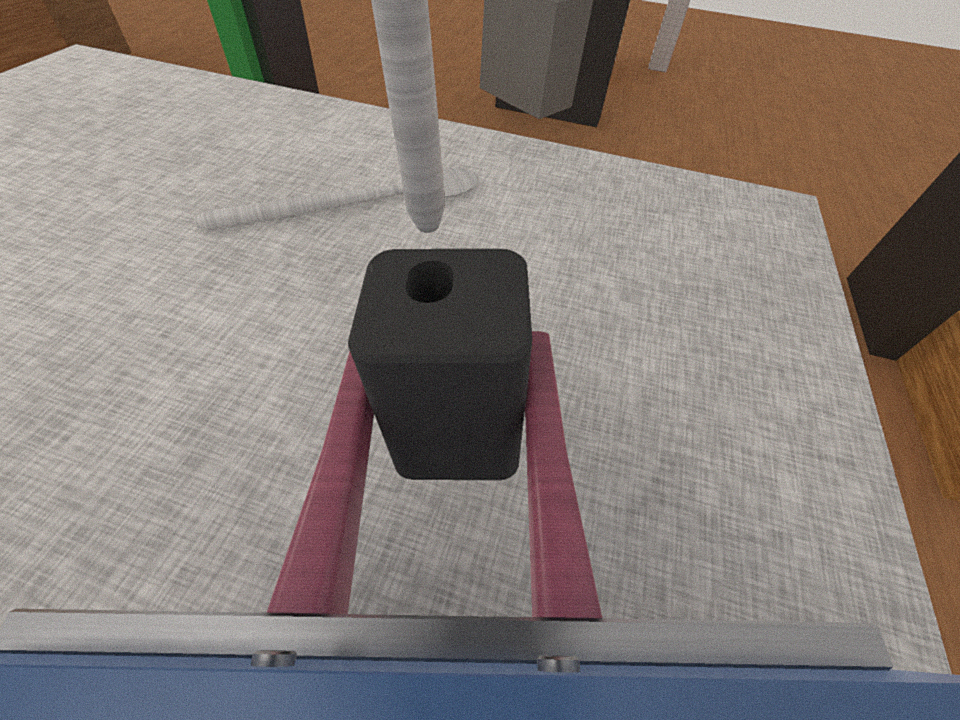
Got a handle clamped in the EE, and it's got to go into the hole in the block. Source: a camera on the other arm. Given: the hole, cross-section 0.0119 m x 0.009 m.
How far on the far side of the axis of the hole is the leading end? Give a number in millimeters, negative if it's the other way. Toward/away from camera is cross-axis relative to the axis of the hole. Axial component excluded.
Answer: 5.1
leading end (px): (428, 223)
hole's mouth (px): (429, 280)
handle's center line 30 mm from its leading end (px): (403, 28)
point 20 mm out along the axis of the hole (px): (416, 185)
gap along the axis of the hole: 9.2 mm
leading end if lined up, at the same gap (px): (424, 241)
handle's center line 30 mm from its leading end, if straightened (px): (403, 28)
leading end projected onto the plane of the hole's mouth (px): (433, 263)
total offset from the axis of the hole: 5.2 mm
